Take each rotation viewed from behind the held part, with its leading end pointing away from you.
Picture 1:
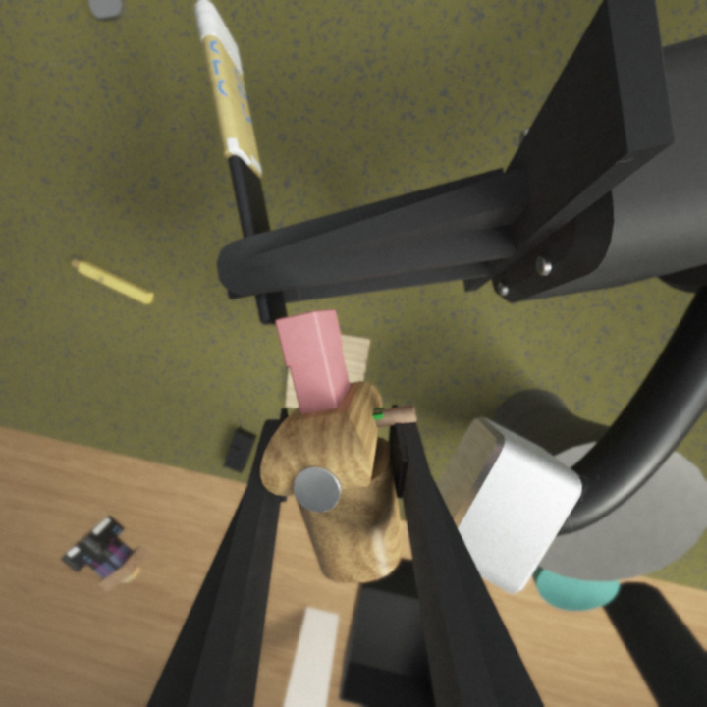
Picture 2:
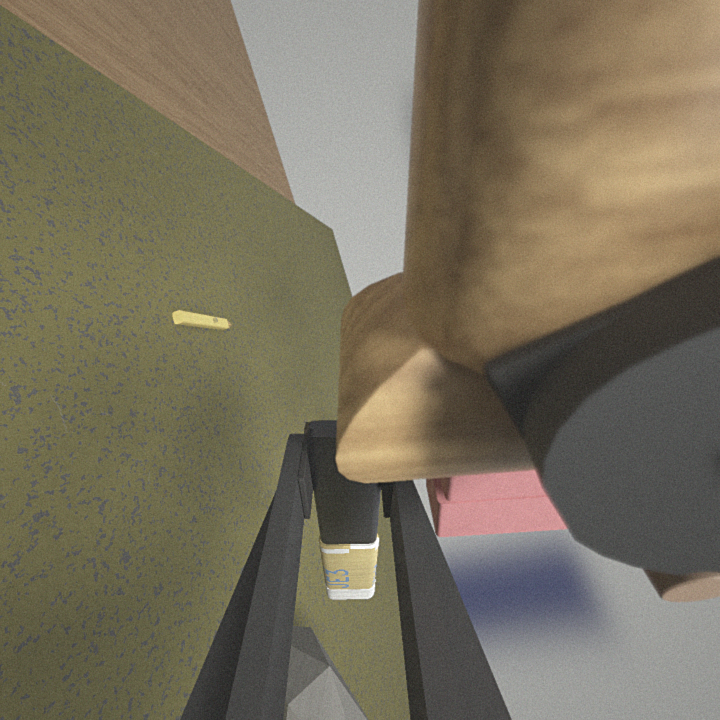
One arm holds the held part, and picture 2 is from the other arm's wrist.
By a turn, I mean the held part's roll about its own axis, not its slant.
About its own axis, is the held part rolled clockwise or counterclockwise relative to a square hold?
Counterclockwise
